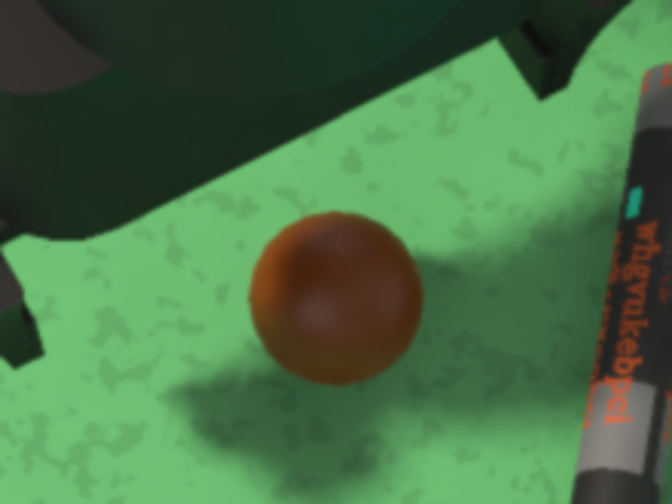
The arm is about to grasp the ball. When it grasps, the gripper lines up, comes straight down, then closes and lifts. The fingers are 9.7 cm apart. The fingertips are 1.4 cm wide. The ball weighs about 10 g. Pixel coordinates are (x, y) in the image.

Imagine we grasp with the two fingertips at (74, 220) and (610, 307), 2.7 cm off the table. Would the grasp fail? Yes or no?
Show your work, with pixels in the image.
Way in: clear.
The fingers overlap it by 0.5 cm from their tips.
They meet a corner or a slope.
That's too steep for friction to hold.
Answer: Yes
